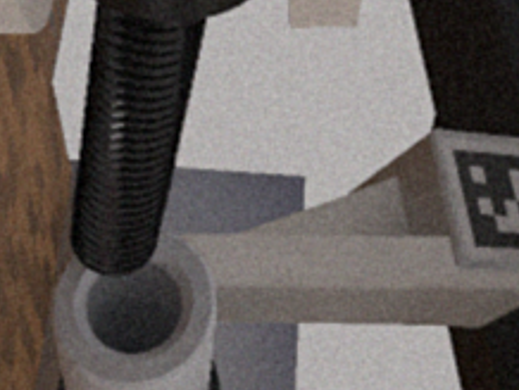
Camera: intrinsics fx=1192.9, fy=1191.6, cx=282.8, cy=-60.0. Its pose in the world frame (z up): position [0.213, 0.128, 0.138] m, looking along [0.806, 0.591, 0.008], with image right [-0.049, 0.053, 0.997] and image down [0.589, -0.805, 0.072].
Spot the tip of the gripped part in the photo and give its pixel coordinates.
[114, 238]
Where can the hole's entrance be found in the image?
[134, 302]
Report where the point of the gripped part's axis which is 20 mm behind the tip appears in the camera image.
[136, 106]
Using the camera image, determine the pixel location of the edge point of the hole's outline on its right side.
[182, 296]
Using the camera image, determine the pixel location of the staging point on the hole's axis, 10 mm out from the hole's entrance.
[131, 259]
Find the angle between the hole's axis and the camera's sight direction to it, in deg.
19
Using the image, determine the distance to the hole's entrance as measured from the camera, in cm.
10.9 cm
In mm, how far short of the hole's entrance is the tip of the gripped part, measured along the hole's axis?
0.8 mm
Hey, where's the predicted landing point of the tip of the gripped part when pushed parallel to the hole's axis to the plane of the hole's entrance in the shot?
[114, 241]
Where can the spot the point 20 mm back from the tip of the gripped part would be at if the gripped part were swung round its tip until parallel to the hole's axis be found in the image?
[105, 135]
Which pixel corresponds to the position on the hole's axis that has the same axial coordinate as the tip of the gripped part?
[133, 299]
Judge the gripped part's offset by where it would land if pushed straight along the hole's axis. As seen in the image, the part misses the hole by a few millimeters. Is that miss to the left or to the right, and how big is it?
To the left, 1.3 mm
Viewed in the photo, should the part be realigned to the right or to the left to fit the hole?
Right
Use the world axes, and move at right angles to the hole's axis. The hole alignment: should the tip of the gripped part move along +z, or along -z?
+z
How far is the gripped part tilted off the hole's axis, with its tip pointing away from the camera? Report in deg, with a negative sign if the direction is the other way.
-7
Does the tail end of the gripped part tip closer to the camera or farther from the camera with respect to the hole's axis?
farther
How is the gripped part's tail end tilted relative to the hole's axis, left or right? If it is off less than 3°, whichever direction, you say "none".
right
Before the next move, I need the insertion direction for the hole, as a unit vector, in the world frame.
[1.00, 0.00, -0.03]
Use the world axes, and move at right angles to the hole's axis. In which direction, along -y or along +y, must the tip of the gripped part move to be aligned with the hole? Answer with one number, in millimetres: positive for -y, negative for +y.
+5.3
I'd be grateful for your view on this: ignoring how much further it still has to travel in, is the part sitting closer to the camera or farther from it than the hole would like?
farther
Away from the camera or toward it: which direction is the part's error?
Away from the camera.
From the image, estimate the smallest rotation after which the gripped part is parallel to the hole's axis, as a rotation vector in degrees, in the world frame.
[0, -6, 8]
